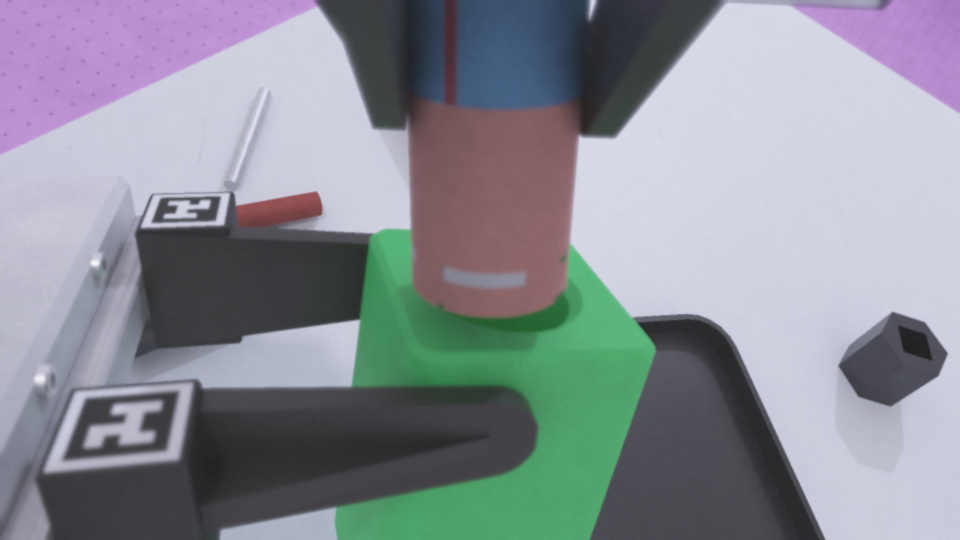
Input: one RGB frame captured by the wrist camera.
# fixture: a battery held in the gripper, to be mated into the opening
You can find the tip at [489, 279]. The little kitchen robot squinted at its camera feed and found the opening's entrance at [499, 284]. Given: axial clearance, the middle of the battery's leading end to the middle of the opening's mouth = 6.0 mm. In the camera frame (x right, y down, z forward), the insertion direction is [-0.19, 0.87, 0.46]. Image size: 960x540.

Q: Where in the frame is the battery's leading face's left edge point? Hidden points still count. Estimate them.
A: [413, 274]
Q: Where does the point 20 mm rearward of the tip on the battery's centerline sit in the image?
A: [492, 166]
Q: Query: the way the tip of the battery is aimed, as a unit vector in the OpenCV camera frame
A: [-0.03, 0.89, 0.46]
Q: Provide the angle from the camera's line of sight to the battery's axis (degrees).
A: 62
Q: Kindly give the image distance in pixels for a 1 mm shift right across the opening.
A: 5.4
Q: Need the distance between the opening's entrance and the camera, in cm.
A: 13.8 cm
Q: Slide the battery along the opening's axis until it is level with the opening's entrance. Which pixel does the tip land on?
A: [482, 309]
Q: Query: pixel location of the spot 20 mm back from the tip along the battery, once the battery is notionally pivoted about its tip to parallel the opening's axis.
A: [513, 168]
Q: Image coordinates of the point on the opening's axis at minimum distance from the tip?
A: [506, 256]
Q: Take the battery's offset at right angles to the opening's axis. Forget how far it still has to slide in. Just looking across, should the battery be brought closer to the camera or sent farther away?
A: farther away
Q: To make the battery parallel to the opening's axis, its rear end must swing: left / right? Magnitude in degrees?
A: 9° right
